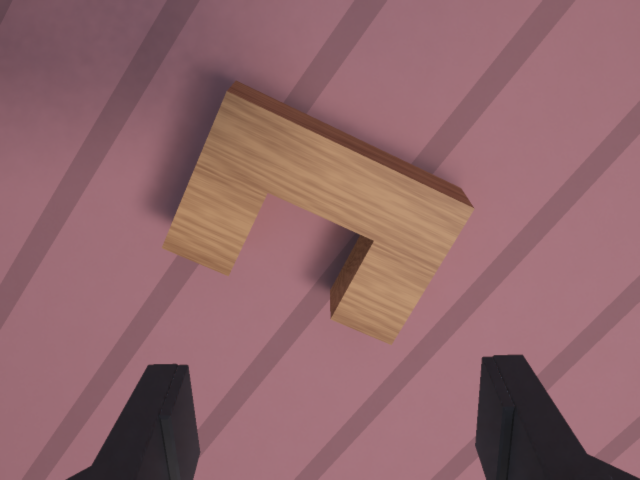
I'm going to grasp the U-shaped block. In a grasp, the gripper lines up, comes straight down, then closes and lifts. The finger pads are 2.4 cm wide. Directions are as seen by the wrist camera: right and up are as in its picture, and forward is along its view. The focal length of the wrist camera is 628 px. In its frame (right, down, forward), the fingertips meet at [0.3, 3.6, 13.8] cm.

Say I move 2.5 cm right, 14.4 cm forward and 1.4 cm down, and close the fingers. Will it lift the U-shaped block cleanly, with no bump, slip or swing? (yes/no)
no

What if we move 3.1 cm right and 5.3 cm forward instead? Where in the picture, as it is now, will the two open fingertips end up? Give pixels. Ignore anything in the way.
[329, 362] and [534, 356]

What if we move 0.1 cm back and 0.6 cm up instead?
[193, 383] and [479, 375]

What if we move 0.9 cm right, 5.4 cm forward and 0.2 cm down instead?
[260, 367] and [464, 361]

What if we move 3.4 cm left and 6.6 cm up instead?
[40, 110] and [321, 100]

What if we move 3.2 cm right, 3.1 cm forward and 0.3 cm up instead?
[337, 367] and [569, 360]
